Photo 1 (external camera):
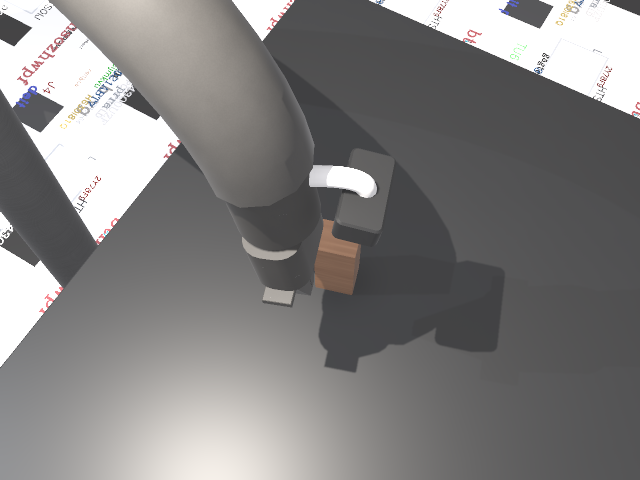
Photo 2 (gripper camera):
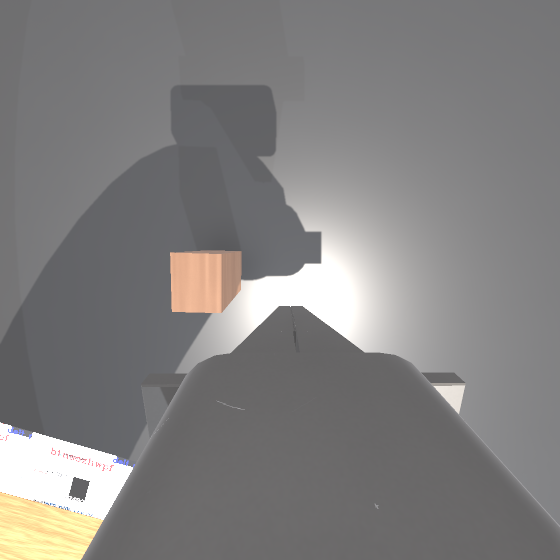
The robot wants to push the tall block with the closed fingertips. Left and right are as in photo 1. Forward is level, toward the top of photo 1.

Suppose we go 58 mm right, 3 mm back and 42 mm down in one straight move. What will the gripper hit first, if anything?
Nothing
